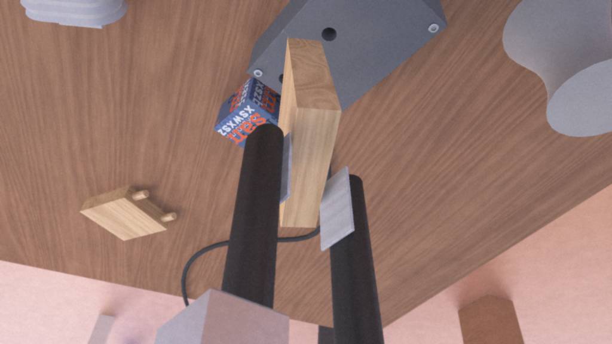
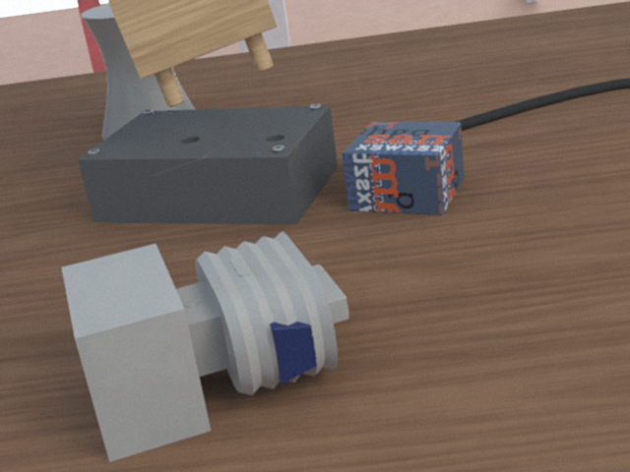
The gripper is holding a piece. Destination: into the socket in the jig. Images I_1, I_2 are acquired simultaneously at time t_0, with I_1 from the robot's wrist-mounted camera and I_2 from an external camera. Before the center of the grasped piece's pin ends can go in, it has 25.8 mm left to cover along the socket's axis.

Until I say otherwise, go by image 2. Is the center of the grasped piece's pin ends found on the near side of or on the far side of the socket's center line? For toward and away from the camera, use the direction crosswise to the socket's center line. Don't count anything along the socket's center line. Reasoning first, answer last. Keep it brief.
Image 2: tip at (221, 86), socket at (231, 139)
Image 1: tip at (294, 81), socket at (306, 57)
Let g be the gap along the axis, d the offset away from image 2's camera, and s the offset to the right in image 2
s ≈ -0.6 mm
In image 2 it looks 22.9 mm out along the axis: 0.95 g + 0.31 d = 22.9
In image 1 it looks -4.9 mm across the axis (right is positive): 0.99 d - 0.16 s = -4.9
Solving: g = 25.8 mm, d = -5.0 mm
Answer: Near side
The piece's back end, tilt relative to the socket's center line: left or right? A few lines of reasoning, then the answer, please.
Tip at (221, 86)
30 mm back along its center line: (194, 19)
If it were straight, that would be at (208, 16)
The difference has a component of 14.2 px left
At about 2.42 px/mm, that's 14.2 / 2.42 = 5.9 mm
Its back end leans asin(5.9 / 30) = 11° that way, so its tip points right
Answer: Left
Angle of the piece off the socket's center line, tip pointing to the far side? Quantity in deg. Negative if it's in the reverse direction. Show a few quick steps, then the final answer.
If it were straight, the piece would be seen about 75° from end-on
It's seen about 81° from end-on
Its back end leans 81 - 75 = 6° to the far side, so its tip points to the near side
Answer: -6
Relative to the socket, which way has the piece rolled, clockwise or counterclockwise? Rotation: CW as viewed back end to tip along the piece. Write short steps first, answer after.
Across its tip, its midline runs from (168, 107) to (273, 66)
Matched to the socket, that would run from (173, 100) to (271, 71)
So it's rolled about 31° counterclockwise
Answer: Counterclockwise
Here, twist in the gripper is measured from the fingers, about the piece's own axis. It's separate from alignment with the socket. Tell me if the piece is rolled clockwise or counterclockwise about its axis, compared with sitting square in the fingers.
Counterclockwise
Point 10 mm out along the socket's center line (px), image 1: (305, 67)
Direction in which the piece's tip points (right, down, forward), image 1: [-0.09, -0.64, 0.77]
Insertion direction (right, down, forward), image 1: [0.06, -0.76, 0.65]
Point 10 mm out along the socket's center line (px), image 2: (228, 117)
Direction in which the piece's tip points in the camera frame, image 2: [0.33, 0.88, 0.33]
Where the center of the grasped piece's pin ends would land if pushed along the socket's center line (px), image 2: (231, 143)
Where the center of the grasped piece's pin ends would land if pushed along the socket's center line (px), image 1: (298, 54)
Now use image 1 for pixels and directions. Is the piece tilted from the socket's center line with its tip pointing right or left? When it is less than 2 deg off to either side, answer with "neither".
Left
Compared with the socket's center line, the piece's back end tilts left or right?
Right
